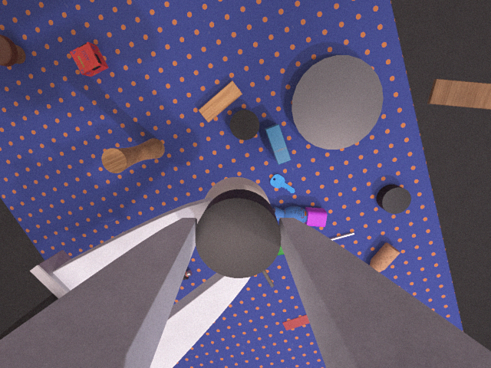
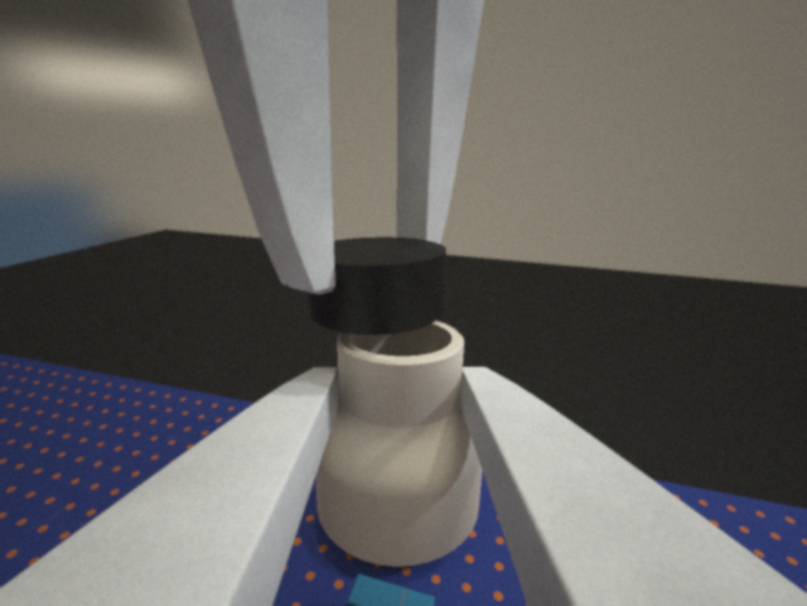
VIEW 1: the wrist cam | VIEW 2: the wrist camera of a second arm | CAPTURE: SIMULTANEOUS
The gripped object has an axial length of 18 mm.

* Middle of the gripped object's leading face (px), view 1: (239, 225)
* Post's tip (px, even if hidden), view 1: (235, 239)
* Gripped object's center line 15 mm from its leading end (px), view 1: (238, 236)
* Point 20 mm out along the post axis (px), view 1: (235, 256)
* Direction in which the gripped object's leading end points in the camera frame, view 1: [0.03, -0.22, 0.97]
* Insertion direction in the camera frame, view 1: [-0.02, -0.22, 0.98]
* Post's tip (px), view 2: (400, 335)
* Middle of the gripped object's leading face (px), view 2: (377, 308)
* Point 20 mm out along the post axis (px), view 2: (401, 266)
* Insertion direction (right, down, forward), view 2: [-0.01, 0.95, 0.30]
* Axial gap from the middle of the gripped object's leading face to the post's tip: 5 mm
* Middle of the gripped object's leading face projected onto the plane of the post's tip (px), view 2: (377, 325)
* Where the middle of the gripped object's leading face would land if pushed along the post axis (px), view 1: (239, 221)
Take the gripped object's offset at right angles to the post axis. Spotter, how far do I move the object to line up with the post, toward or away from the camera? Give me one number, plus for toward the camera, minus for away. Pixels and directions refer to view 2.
+8 mm
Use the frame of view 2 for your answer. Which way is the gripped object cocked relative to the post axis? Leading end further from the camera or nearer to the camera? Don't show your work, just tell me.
Further
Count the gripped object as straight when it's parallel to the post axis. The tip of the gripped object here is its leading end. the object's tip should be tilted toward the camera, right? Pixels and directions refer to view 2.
yes
